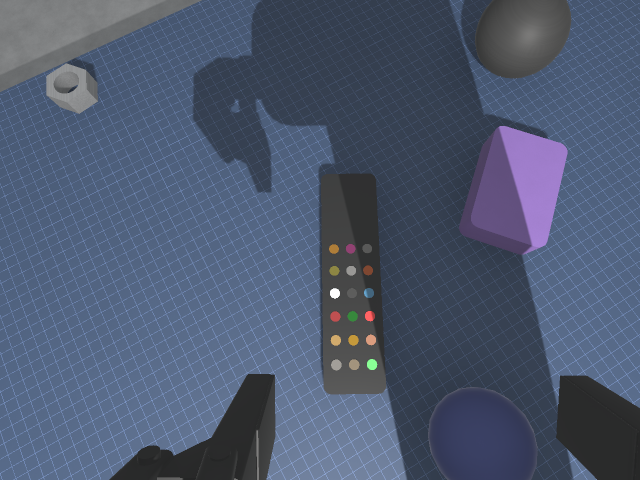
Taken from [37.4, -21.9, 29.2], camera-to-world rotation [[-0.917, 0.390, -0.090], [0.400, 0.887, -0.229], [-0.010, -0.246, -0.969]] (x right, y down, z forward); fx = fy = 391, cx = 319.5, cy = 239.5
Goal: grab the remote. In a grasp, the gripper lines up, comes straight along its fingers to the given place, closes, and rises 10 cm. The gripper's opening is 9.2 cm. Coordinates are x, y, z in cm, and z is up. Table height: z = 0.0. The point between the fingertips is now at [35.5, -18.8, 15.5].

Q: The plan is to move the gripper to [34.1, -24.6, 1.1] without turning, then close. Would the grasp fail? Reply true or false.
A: false

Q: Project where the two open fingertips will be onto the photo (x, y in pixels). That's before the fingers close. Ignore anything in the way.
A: [287, 284] and [414, 284]
